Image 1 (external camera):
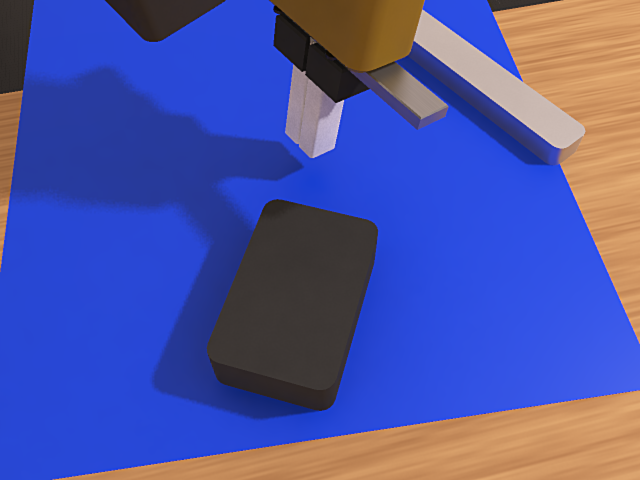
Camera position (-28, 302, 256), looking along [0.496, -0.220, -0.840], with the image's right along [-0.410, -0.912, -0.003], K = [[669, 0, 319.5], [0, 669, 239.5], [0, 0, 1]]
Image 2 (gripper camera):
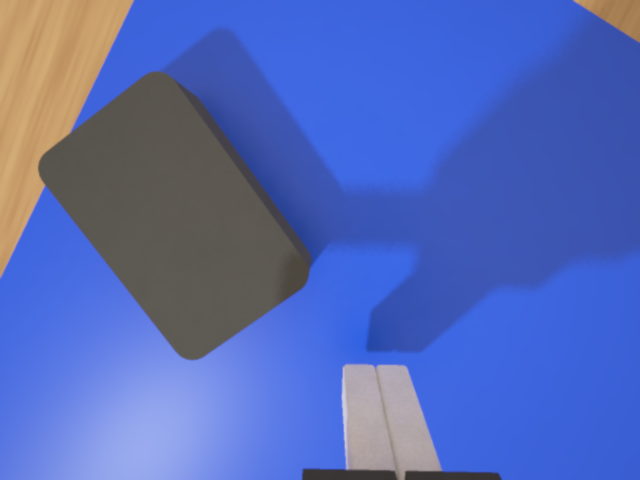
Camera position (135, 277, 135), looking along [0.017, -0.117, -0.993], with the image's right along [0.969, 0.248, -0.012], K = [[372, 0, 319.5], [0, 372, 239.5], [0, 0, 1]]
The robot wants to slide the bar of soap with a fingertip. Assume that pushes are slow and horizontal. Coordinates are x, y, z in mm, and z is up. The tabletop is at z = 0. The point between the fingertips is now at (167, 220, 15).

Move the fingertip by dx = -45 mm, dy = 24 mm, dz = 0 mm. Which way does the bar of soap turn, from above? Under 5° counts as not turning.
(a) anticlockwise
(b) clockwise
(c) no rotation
c

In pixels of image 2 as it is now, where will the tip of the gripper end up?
(260, 283)

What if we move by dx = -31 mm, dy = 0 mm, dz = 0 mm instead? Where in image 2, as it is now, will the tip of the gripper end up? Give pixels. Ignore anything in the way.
(285, 360)

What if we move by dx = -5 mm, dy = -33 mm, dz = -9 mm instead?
(334, 448)

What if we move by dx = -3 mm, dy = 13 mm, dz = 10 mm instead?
(381, 358)

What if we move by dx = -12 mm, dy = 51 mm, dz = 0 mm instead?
(378, 228)
